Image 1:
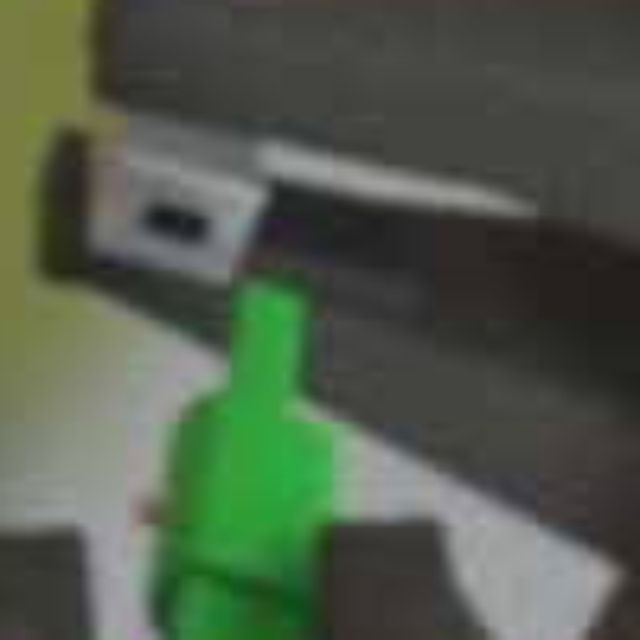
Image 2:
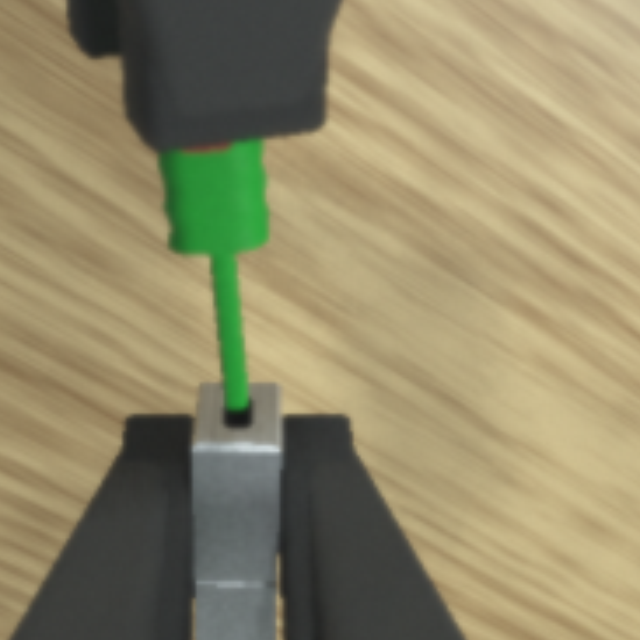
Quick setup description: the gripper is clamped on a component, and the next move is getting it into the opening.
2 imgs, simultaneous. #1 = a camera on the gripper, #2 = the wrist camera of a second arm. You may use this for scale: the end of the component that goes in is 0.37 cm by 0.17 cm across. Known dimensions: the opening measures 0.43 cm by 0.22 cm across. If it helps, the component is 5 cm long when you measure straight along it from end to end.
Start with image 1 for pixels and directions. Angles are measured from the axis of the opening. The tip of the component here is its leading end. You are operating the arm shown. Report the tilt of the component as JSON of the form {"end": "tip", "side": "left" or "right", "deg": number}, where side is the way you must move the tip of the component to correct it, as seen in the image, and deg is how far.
{"end": "tip", "side": "left", "deg": 6}
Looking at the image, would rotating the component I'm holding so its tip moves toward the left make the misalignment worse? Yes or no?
No
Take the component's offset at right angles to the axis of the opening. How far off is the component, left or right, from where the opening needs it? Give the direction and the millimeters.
5.3 mm right
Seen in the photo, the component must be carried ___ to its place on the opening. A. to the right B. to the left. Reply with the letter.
B
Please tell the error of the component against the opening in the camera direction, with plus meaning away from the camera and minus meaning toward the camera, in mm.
+2.1 mm
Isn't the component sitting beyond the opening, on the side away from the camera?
Yes
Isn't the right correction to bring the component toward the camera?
Yes
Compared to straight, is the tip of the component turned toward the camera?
Yes
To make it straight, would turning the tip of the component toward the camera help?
No
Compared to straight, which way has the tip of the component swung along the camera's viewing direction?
Toward the camera
